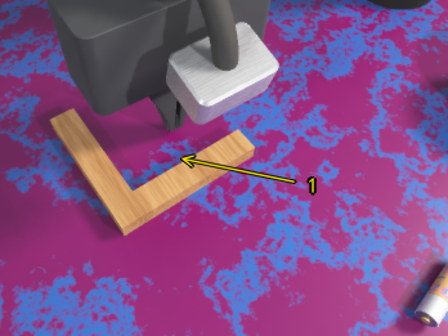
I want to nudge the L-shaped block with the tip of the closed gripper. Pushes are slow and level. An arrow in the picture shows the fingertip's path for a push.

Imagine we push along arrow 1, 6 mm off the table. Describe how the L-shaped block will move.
It slides, and turns counterclockwise by about 20° (seen from above).
